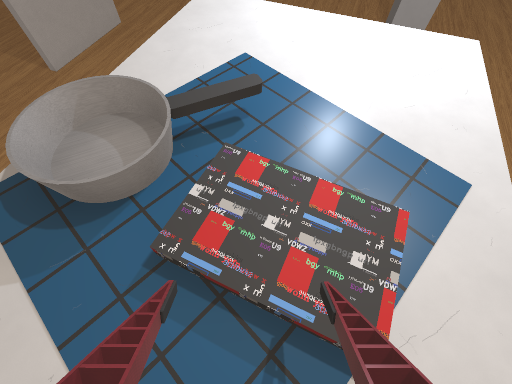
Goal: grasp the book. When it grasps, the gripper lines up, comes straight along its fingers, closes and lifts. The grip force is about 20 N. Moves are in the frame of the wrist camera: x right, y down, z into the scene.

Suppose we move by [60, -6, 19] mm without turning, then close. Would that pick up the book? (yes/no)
no
